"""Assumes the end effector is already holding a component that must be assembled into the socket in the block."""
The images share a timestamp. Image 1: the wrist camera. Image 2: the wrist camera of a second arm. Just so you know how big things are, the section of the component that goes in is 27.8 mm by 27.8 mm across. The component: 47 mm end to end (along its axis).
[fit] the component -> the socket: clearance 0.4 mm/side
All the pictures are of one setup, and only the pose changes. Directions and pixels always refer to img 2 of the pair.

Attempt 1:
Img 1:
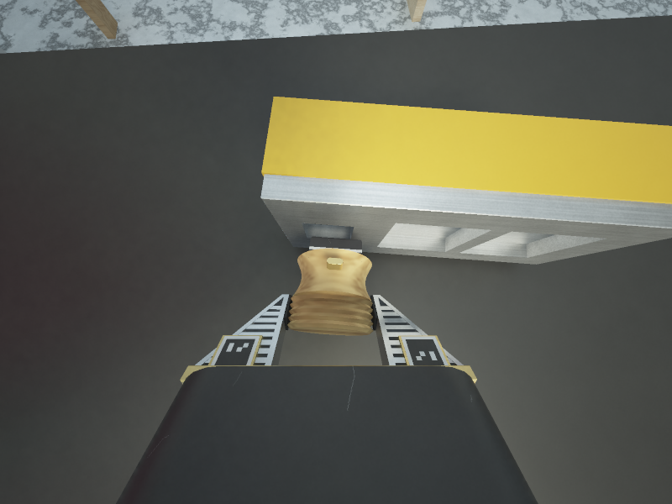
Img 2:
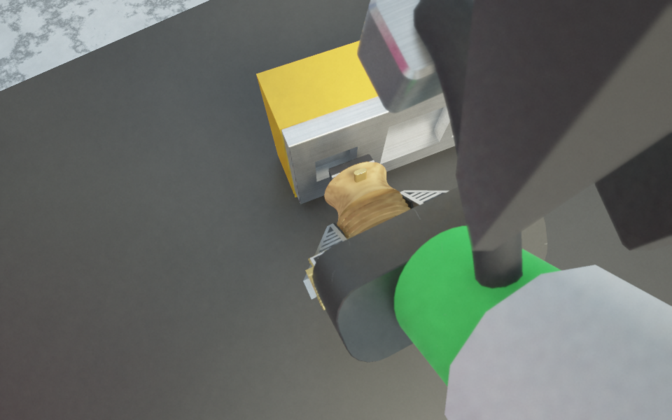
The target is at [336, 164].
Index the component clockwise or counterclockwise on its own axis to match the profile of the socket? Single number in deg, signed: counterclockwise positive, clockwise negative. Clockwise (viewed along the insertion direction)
0
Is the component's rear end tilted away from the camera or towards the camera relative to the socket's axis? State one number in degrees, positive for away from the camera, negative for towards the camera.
-13
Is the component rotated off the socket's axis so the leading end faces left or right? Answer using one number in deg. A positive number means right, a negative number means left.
-3
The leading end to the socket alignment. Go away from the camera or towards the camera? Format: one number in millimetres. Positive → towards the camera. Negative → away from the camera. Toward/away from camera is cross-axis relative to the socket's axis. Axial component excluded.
1.1

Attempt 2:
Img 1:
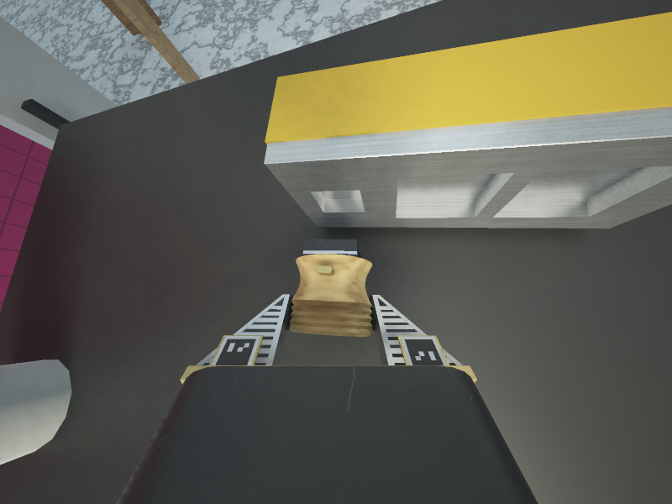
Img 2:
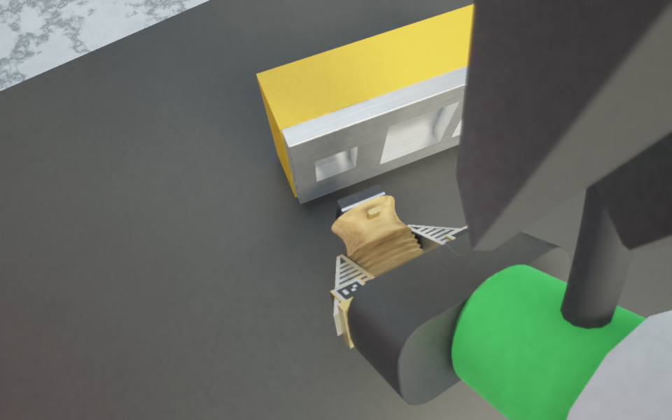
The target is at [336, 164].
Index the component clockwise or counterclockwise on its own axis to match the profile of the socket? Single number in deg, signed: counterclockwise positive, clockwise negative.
3
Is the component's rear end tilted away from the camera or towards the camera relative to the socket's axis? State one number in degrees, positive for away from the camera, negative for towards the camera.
-1
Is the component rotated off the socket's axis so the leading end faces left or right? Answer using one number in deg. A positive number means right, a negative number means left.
-3
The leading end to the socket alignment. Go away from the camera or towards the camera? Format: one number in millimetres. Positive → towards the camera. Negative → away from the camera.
-3.4

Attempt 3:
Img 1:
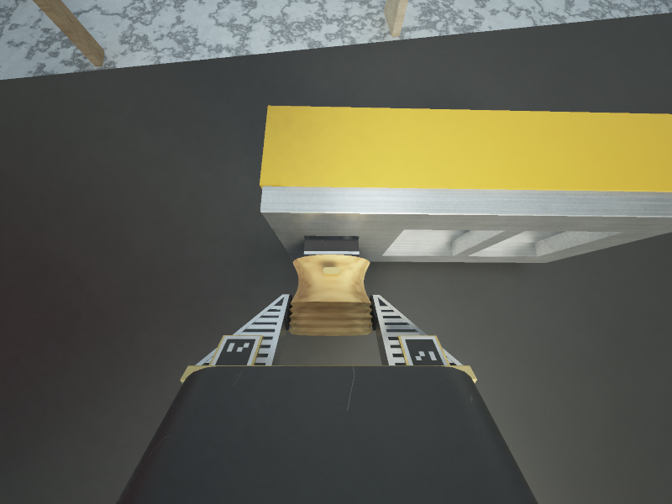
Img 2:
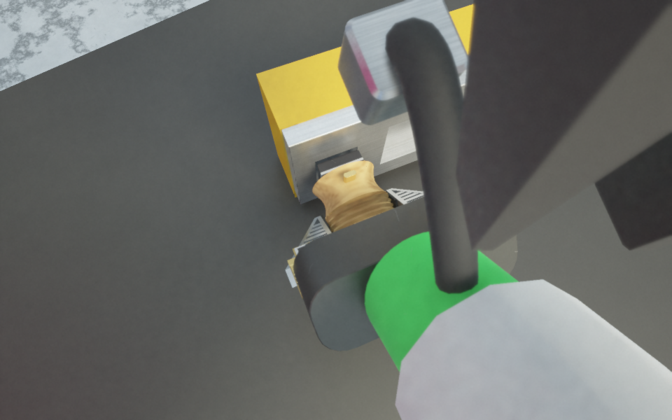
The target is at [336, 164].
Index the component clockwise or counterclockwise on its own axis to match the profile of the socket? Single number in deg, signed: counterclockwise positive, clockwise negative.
0
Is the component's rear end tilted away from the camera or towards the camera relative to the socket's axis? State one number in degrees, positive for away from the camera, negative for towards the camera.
0
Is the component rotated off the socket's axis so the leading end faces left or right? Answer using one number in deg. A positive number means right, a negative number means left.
0
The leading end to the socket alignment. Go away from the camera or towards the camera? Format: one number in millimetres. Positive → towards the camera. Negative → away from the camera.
0.0

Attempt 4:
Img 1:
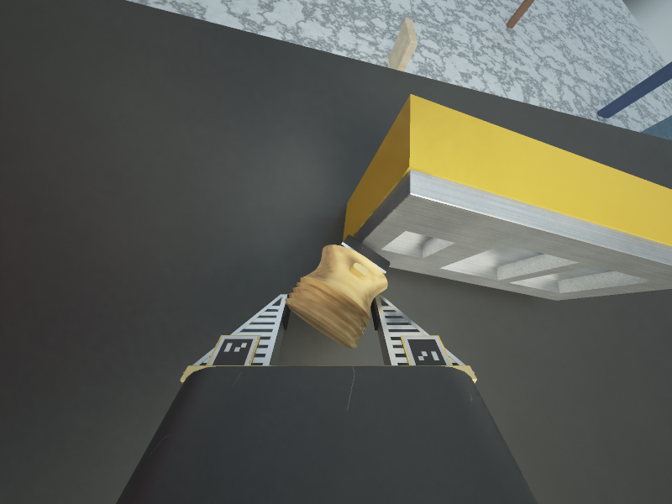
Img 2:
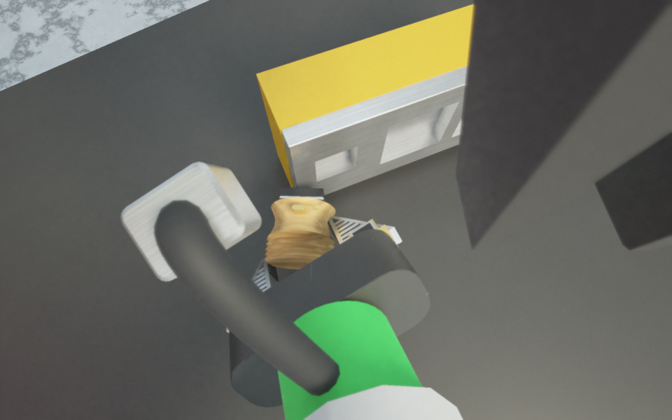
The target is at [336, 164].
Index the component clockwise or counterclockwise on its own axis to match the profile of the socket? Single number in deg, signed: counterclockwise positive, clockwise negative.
-1
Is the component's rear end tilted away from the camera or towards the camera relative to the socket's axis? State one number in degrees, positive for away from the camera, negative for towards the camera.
-6
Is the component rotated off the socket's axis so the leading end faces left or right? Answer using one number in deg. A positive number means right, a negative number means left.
25
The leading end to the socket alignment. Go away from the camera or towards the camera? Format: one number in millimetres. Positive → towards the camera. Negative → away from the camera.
11.9

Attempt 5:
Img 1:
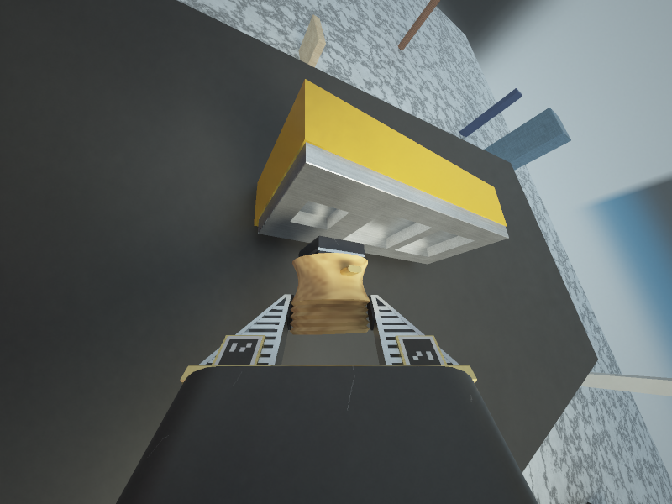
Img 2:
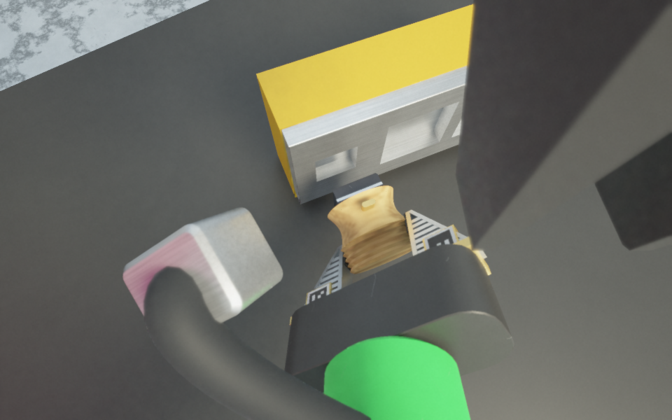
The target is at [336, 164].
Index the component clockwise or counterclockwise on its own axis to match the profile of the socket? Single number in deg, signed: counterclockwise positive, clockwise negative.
-2
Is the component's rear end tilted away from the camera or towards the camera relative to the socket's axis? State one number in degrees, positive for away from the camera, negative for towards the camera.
2
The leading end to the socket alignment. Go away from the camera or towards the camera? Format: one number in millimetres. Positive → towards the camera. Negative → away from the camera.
-10.4

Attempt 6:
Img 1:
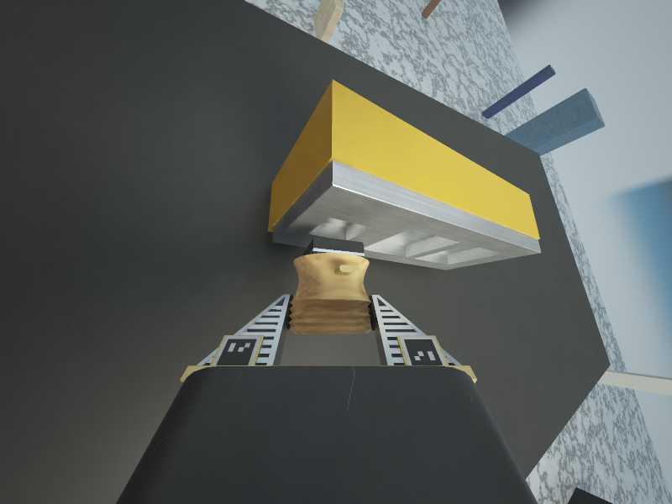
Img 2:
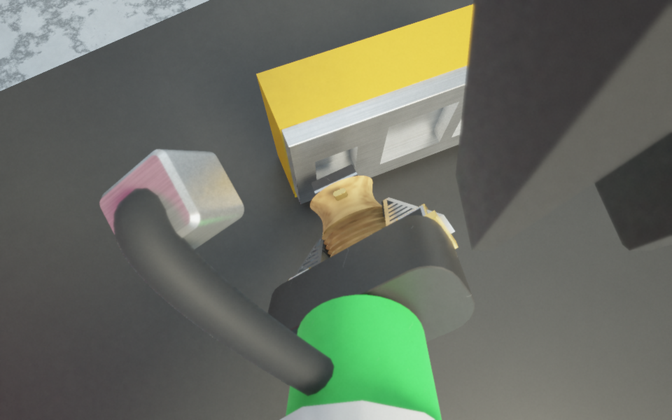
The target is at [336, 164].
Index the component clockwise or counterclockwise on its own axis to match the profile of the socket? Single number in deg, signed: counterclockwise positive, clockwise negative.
-12
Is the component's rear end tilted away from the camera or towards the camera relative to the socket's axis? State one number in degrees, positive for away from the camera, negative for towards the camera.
-2
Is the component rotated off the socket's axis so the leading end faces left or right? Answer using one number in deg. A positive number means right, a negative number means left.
1
